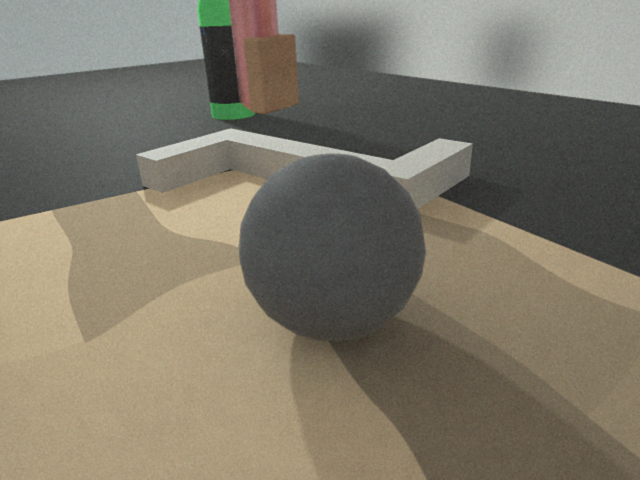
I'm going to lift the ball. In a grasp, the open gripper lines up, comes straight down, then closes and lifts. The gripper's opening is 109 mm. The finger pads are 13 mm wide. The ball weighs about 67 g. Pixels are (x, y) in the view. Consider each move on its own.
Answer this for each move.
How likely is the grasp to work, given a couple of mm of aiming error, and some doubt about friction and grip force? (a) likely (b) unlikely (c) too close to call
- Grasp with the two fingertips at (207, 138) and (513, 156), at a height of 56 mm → b
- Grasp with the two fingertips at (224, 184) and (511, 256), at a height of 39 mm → c
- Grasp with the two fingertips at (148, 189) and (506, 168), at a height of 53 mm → b
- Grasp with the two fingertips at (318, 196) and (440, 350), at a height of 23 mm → a
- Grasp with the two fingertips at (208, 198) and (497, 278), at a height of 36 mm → a
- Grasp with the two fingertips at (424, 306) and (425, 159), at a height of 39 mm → b
